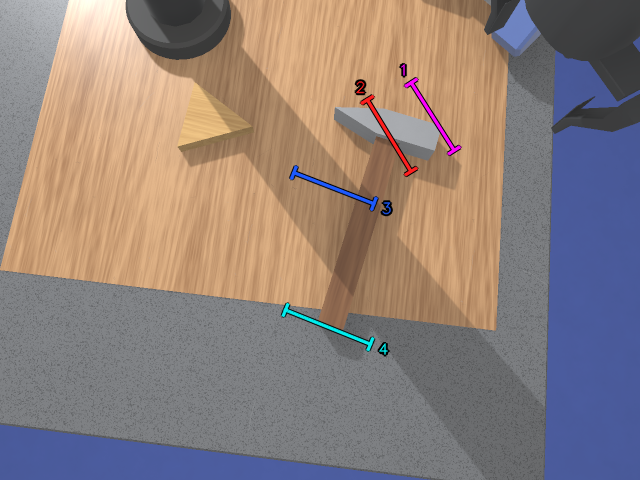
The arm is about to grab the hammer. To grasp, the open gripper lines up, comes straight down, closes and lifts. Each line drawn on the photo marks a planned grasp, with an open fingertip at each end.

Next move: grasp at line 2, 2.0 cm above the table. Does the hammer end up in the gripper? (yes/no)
yes
